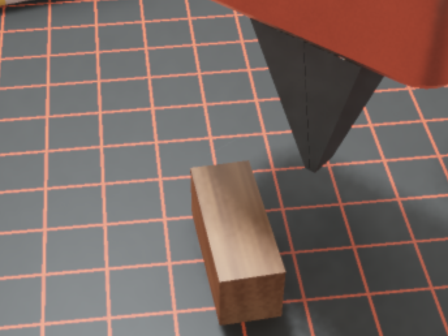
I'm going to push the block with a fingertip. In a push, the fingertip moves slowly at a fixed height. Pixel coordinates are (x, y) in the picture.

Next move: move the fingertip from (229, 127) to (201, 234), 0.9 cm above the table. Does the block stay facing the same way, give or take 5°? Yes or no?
No
